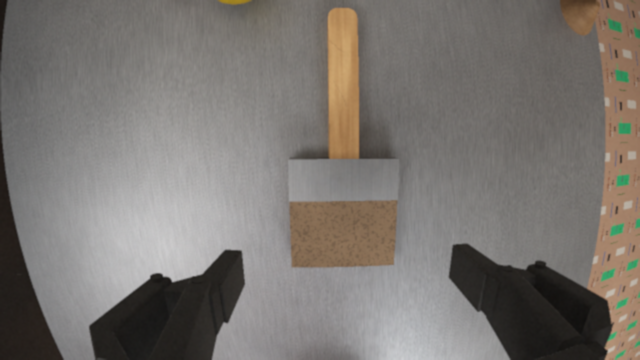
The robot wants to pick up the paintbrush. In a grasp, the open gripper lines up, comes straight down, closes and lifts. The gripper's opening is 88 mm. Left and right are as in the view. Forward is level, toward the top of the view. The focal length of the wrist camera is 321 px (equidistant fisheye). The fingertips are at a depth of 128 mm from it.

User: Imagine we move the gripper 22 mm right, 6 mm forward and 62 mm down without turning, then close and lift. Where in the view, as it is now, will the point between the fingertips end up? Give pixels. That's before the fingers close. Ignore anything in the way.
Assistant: (376, 212)

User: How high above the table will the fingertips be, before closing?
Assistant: 23 mm

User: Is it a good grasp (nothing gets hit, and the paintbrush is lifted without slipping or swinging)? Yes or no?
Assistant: No
